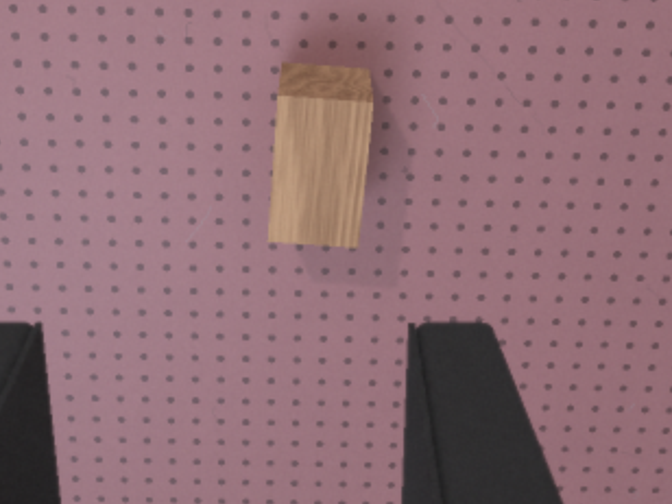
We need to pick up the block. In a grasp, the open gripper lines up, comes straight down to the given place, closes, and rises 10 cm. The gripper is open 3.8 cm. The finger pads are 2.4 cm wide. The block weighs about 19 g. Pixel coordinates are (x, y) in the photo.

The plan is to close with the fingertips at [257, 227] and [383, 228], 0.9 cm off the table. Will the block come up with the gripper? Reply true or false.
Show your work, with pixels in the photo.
Way in: clear.
The fingers overlap it by 1.9 cm from their tips.
Width at the pads: 2.5 cm
Once gripped, the pads press on it head-on.
Weight: about 19 g
Center of mass: [319, 153], 2.0 cm horizontally from the middle of where it's gripped
The pads can hold that.
Answer: true
